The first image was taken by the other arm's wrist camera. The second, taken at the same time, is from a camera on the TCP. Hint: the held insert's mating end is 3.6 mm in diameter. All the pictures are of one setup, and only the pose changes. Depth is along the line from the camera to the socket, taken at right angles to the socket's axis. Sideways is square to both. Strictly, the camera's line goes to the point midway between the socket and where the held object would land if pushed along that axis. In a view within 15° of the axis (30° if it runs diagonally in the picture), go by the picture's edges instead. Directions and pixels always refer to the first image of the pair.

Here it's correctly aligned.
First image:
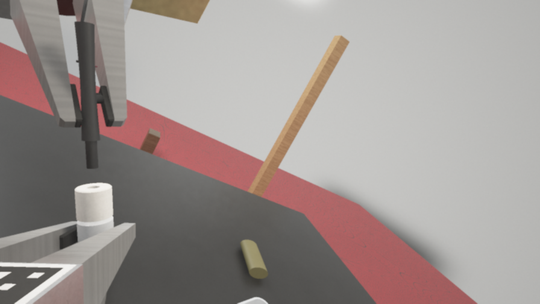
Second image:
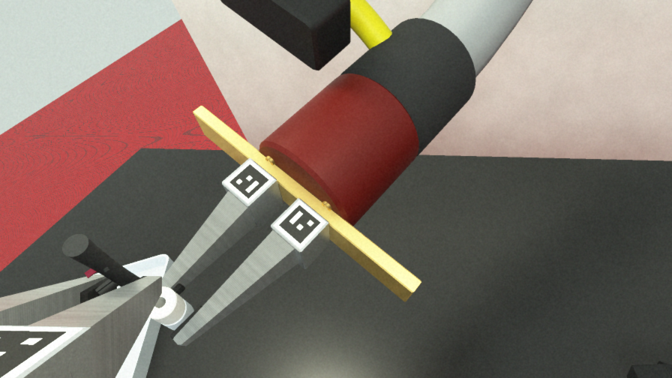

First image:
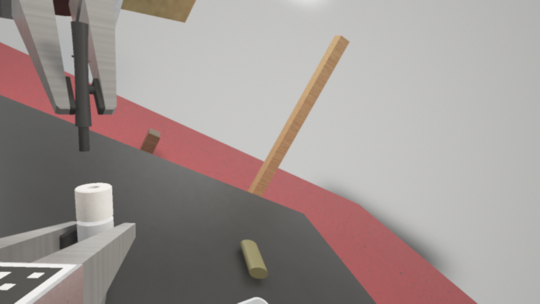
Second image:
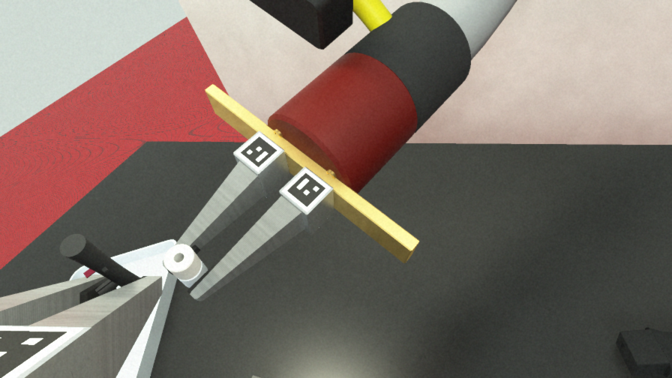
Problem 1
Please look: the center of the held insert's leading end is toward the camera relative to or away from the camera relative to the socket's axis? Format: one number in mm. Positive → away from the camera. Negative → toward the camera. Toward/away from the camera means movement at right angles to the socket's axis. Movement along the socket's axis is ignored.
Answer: 17.7

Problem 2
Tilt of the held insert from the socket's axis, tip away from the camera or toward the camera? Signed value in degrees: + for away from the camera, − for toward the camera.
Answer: 0

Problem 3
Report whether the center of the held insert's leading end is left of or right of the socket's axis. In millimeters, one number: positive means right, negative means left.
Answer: -2.2

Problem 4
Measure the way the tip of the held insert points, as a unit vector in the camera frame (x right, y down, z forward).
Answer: [-0.05, 0.99, 0.14]

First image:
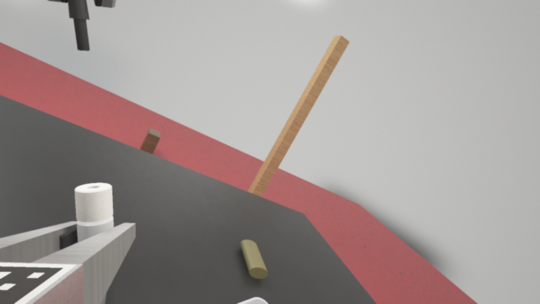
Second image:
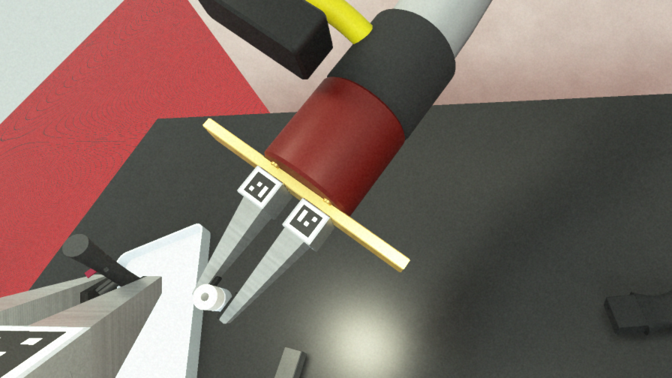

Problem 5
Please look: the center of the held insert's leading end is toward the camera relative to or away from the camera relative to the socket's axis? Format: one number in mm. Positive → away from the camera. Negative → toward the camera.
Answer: 3.2

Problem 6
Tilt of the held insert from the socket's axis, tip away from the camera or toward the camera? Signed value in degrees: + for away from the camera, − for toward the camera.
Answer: 11

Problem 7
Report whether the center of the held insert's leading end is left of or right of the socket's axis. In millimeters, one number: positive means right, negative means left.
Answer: -0.7

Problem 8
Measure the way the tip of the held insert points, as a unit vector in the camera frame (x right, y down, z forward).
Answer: [-0.07, 0.93, 0.35]
